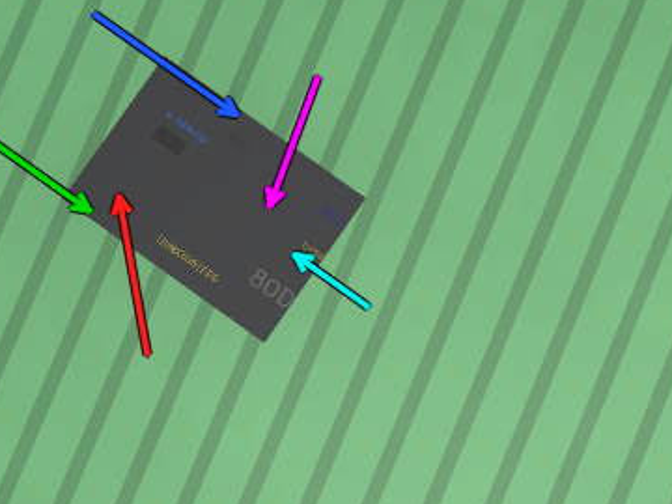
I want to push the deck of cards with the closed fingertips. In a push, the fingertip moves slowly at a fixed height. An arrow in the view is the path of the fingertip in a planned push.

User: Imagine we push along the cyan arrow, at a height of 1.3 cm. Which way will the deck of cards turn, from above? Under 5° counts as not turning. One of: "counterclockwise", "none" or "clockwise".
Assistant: none
